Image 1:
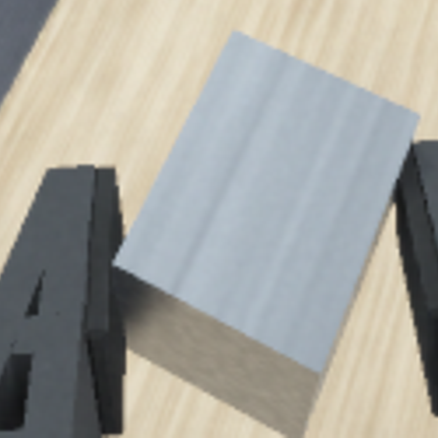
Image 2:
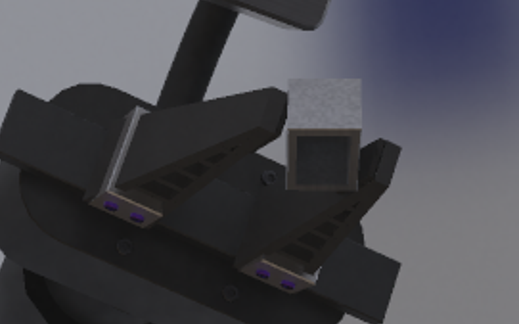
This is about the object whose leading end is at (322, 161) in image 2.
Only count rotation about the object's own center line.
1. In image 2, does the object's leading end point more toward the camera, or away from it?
toward
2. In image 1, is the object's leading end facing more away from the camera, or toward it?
away
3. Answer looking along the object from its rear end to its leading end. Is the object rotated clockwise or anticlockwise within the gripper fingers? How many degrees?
29° clockwise
